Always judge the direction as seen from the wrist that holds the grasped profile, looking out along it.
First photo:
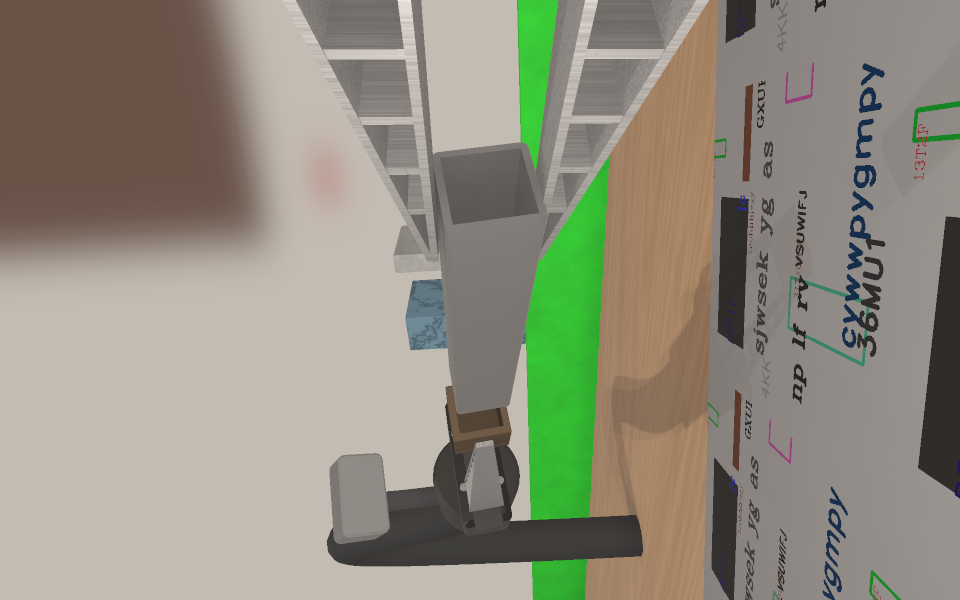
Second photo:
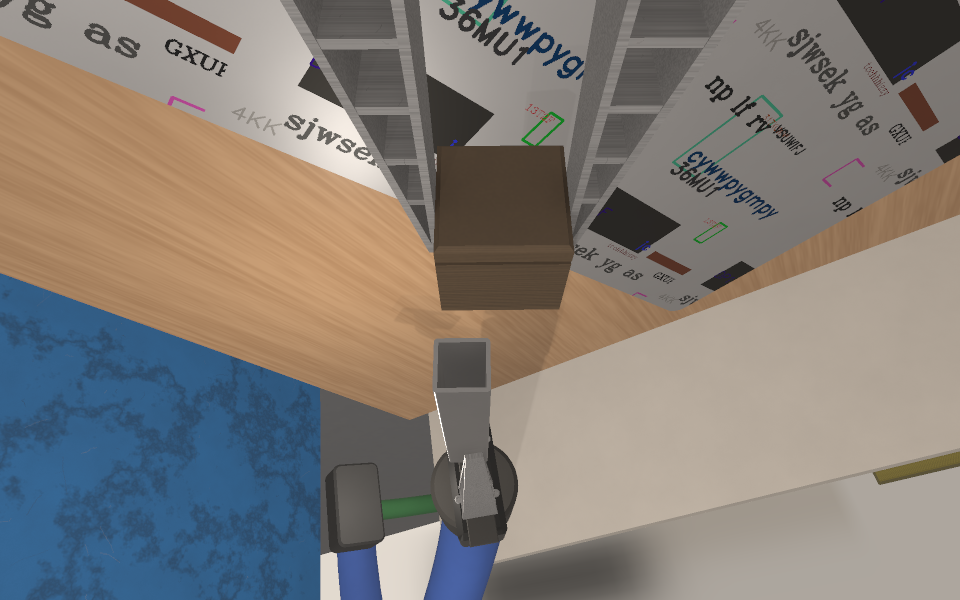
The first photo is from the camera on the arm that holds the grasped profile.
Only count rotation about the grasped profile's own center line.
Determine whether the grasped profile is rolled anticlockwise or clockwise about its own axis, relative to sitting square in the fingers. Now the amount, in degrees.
9° anticlockwise
